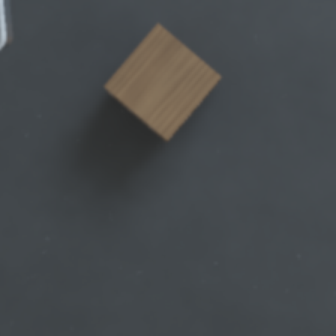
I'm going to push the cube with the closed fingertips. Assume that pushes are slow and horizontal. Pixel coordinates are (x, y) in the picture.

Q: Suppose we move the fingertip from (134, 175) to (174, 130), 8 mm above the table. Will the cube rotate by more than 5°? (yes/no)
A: yes
